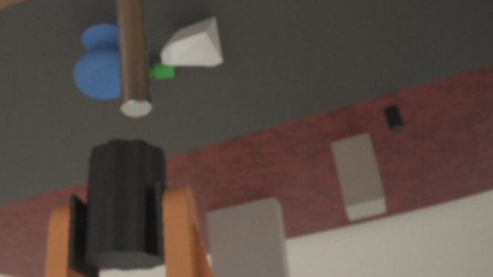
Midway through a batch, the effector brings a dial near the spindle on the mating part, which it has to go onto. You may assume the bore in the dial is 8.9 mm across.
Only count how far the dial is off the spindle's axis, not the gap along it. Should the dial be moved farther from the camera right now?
Yes
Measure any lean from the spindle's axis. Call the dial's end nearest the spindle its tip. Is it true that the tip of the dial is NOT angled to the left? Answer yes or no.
yes
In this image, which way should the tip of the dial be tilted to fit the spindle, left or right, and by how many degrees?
Left, 3.4 degrees
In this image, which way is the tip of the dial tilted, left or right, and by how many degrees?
Right, 3.4 degrees
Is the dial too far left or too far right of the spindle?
left
